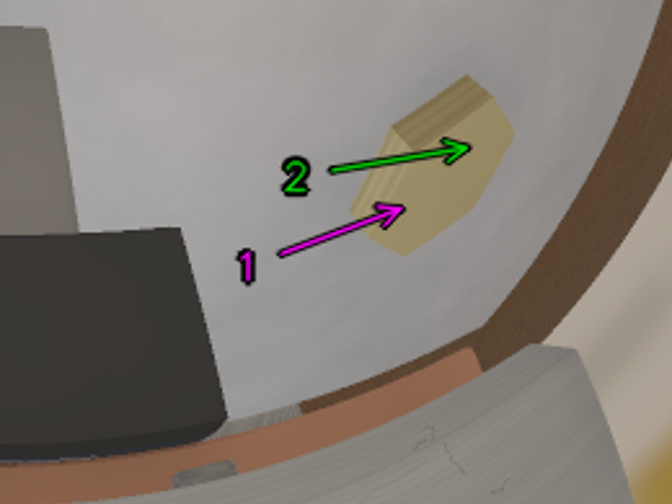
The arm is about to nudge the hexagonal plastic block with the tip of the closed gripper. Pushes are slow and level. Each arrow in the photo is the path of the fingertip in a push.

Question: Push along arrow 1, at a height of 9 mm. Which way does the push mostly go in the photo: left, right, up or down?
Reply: right

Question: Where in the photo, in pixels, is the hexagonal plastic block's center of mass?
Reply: [437, 172]

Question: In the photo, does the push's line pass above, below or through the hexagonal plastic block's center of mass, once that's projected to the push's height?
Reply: Below it

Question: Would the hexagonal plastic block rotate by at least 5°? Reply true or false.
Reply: true
